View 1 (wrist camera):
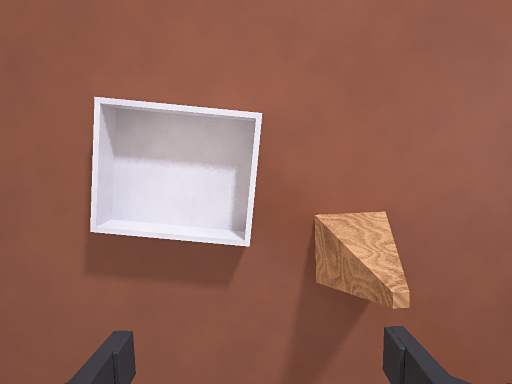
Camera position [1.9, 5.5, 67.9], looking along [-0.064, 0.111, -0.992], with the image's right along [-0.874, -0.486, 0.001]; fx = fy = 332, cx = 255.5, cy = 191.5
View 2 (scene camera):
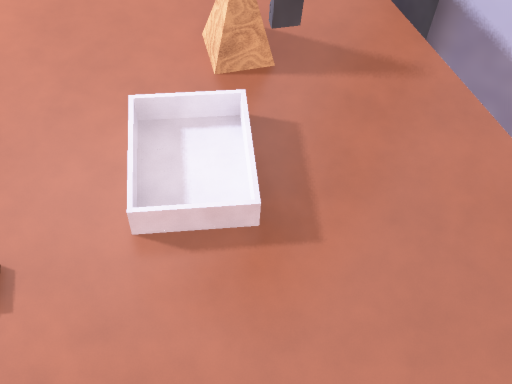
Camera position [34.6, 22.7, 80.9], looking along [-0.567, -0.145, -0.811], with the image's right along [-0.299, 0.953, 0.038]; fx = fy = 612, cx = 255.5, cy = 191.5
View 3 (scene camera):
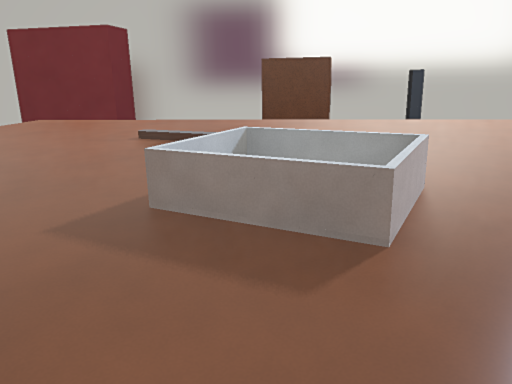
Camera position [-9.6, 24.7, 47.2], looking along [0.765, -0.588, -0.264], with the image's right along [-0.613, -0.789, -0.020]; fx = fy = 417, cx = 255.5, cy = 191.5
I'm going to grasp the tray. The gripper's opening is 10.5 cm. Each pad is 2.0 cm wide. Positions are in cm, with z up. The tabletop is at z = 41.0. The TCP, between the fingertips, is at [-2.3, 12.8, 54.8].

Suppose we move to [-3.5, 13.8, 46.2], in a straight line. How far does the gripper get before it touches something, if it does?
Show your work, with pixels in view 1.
Path of the gripper's tip: [258, 350] to [266, 293]
Height above the table: 13.8 cm to 5.2 cm
After 6.8 cm, a finger hits the pyramid at [393, 305].
Answer: About 6.8 cm
